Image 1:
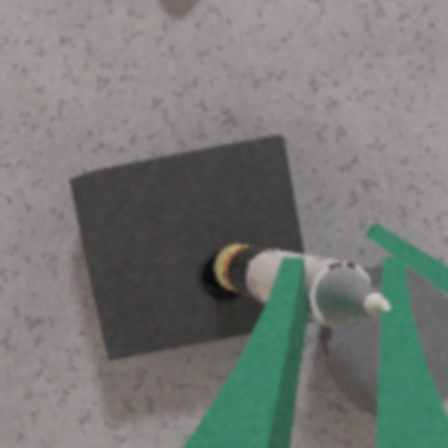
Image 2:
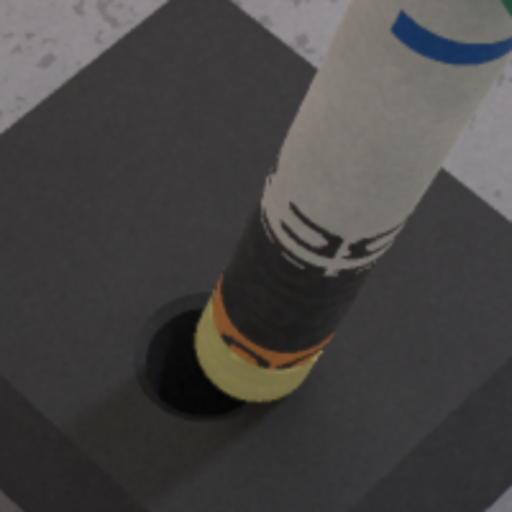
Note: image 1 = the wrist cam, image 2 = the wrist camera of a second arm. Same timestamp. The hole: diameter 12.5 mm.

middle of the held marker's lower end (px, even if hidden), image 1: (237, 267)
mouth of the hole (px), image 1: (224, 278)
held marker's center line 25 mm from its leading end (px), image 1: (261, 273)
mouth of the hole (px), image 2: (206, 355)
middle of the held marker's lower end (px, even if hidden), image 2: (253, 347)
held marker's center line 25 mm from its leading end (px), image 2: (306, 251)
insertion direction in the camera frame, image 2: [0.01, 0.49, 0.87]
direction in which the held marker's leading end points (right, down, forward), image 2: [-0.20, 0.35, 0.92]
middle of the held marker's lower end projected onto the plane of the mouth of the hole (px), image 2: (253, 362)
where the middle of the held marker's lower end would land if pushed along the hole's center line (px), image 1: (237, 265)
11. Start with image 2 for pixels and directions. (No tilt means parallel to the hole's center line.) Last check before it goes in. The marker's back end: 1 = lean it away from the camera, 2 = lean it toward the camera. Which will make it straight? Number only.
1
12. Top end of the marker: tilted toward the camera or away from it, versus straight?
Toward
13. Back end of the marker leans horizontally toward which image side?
Right
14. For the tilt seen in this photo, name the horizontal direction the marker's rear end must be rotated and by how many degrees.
Left, 12°
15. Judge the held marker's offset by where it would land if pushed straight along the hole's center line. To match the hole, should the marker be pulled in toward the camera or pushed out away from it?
Pushed out
